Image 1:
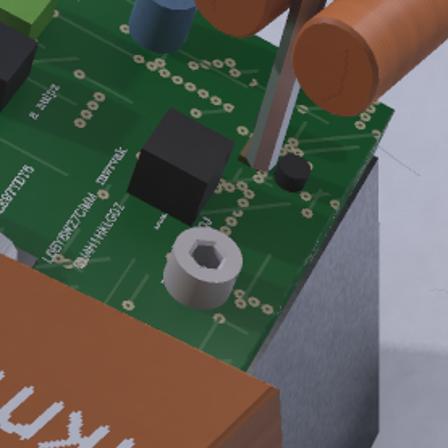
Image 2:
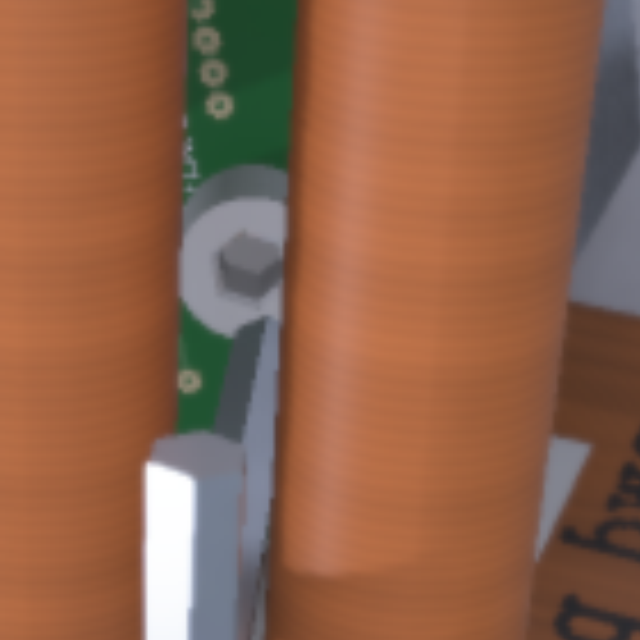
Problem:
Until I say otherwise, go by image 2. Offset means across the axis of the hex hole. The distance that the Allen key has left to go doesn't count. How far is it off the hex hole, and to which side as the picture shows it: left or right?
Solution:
1 mm to the right
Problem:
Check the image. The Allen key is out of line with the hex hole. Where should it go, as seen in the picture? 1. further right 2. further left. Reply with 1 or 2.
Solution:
2
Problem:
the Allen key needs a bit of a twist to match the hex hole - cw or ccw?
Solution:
ccw
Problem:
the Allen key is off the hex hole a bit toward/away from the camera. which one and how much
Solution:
toward, 2 mm
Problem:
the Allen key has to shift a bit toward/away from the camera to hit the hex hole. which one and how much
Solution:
away, 2 mm
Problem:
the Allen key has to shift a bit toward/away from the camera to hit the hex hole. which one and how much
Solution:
away, 2 mm
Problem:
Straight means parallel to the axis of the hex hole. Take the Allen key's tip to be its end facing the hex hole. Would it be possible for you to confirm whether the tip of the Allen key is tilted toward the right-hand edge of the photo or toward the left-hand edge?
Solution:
It is tilted toward the right-hand edge.
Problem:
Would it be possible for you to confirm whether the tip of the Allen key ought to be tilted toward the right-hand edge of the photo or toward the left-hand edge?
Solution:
It ought to be tilted toward the left-hand edge.
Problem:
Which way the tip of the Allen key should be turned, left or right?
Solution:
It should be turned to the left.
